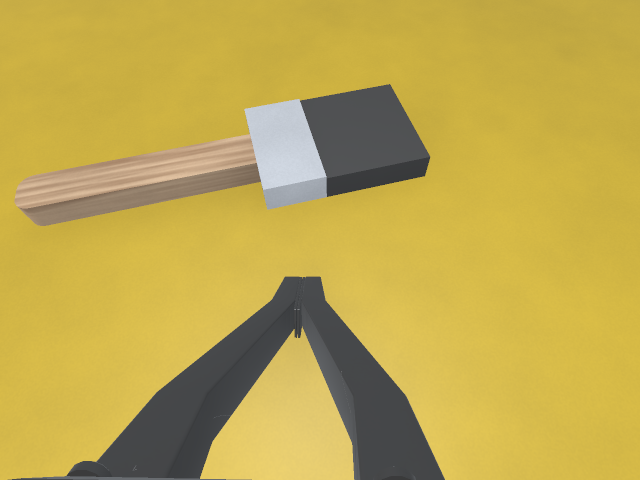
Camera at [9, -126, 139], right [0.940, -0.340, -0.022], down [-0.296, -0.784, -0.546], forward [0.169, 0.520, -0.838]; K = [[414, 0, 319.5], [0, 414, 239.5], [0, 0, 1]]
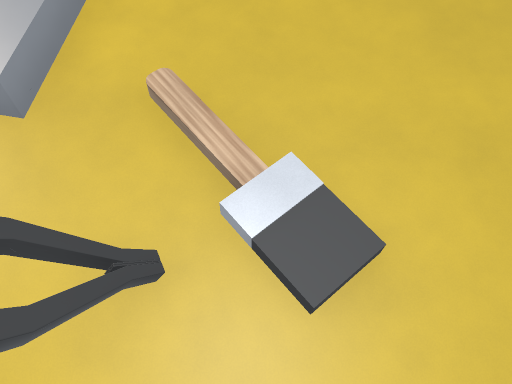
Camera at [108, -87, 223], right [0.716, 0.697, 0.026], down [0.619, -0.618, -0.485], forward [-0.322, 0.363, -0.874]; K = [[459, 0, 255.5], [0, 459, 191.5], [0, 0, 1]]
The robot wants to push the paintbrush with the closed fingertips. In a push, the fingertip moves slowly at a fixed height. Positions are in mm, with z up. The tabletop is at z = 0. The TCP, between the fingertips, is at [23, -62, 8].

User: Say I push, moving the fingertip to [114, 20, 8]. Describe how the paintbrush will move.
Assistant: It slides, and turns counterclockwise by about 20° (seen from above).

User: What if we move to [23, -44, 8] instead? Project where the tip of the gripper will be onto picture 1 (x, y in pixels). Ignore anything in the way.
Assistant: [288, 249]

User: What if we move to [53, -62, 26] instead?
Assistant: [386, 235]

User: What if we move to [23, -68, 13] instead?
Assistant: [307, 297]
